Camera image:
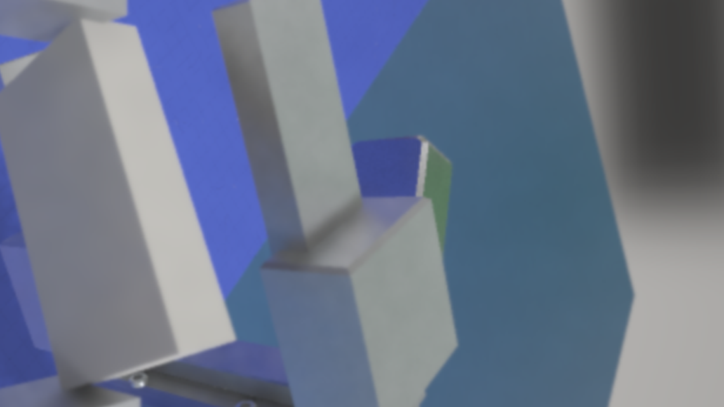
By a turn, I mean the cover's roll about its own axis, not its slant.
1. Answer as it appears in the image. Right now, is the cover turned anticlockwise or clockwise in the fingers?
anticlockwise

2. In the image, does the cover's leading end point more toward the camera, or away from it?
away
